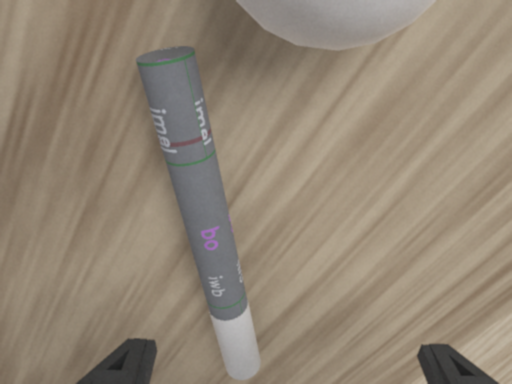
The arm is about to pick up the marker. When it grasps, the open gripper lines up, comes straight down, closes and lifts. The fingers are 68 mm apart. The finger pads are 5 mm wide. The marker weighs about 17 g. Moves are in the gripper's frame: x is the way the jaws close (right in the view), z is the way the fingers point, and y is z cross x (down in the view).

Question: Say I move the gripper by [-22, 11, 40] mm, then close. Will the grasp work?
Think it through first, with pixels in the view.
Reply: Open fingertips: [122, 266] and [311, 270]
Their height above the table: 14 mm
Way in: clear.
The fingers overlap it by 2 mm from their tips.
They meet a corner or a slope.
That's too steep for friction to hold.
Answer: No

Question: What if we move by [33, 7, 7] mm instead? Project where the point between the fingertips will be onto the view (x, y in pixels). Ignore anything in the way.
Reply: [401, 343]

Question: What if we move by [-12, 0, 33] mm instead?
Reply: [244, 258]

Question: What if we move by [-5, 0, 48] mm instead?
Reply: [265, 231]

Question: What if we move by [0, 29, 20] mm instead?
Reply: [278, 350]

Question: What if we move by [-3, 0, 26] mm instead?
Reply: [272, 273]

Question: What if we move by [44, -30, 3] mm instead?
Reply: [487, 254]
